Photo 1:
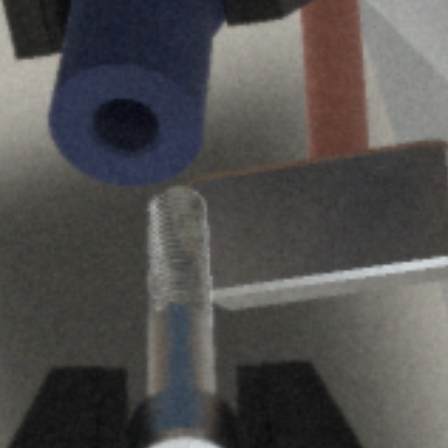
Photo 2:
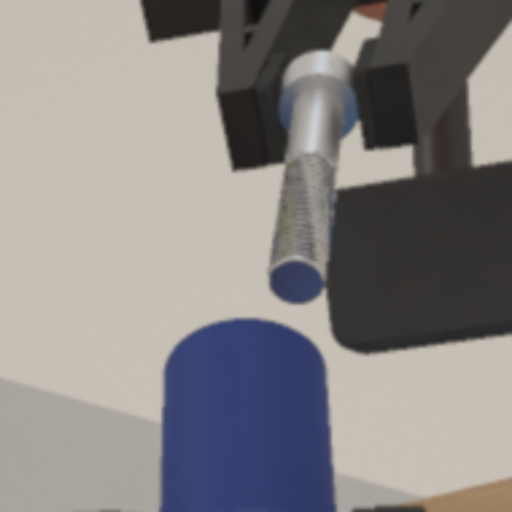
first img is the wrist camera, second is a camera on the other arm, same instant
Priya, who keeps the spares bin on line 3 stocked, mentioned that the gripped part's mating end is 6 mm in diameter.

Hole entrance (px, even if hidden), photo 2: (245, 377)
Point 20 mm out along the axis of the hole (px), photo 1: (104, 261)
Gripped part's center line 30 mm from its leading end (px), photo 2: (317, 121)
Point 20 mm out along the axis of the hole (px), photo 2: (242, 241)
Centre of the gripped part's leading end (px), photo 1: (177, 208)
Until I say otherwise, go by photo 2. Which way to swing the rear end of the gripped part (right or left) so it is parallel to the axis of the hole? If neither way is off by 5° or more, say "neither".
Left
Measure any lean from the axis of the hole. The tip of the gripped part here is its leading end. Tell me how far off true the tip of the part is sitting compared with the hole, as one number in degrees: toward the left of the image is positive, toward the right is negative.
7°
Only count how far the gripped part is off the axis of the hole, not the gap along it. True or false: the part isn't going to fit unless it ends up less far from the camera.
False
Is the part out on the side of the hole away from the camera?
No
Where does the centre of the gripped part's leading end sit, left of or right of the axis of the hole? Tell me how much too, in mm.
Right, 5.4 mm
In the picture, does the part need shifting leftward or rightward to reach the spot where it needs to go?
It needs shifting leftward.
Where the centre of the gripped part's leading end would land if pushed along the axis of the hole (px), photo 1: (184, 150)
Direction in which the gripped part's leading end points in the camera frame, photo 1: [-0.04, -0.68, 0.74]
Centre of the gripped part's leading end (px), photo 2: (296, 282)
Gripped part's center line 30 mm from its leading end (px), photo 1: (182, 408)
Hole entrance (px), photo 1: (125, 127)
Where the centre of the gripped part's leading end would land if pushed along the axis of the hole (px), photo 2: (299, 347)
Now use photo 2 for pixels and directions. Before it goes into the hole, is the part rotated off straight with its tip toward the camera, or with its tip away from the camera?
It's rotated with its tip toward the camera.
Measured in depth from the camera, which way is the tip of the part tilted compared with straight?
Toward the camera
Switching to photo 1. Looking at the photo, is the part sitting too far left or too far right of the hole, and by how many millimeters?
Too far right, 6.3 mm
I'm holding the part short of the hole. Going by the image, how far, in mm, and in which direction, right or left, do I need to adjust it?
6.3 mm, left
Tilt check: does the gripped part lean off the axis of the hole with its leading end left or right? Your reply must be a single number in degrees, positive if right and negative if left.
-4
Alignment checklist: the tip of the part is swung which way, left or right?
left
